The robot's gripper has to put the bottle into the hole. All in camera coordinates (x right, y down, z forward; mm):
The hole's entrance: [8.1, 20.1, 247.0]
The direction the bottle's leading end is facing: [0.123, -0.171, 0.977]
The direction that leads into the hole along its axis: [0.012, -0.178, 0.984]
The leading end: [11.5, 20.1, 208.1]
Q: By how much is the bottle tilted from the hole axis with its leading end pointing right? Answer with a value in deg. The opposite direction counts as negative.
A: 6

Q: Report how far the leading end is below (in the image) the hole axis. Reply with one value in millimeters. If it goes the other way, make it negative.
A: -6.9

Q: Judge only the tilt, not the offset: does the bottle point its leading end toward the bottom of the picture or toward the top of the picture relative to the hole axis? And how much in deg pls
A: 0°

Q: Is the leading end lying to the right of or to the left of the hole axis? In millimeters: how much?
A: right, 3.8 mm
